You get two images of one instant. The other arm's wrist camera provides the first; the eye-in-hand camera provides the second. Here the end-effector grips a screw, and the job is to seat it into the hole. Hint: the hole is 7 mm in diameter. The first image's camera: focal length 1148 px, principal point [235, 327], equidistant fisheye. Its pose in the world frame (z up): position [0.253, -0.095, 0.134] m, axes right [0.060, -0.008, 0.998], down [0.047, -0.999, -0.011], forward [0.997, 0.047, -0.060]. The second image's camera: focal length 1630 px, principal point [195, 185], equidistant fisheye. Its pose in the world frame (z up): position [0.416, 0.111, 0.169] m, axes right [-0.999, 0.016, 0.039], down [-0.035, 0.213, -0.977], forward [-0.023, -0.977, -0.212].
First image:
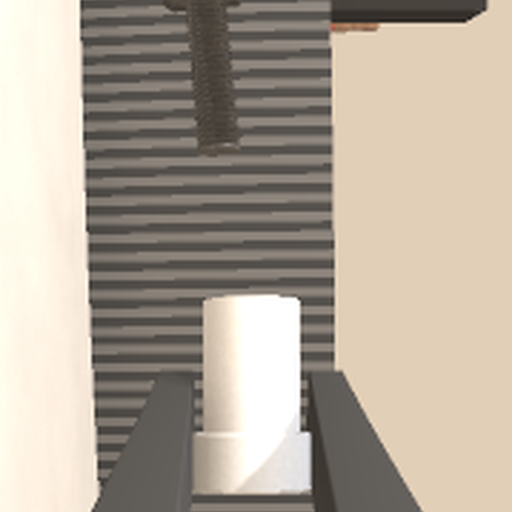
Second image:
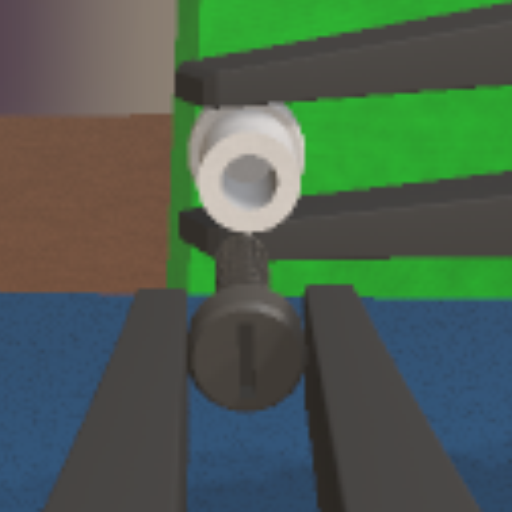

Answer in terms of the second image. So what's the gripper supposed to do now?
Swing the screw's rear end 5° toward the top of the picture, pivoting on its tip. Shift the screw 1.2 mm right and 4.3 mm toward the top of the picture. Then push it straight in.
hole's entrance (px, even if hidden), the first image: [251, 300]
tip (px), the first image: [219, 152]
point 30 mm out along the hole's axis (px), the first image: [251, 82]
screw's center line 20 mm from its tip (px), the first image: [206, 14]
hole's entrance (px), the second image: [249, 182]
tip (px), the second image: [241, 258]
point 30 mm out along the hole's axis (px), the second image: [254, 241]
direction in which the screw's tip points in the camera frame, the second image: [0.01, -0.29, 0.96]
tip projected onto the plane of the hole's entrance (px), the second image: [239, 217]
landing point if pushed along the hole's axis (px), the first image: [219, 301]
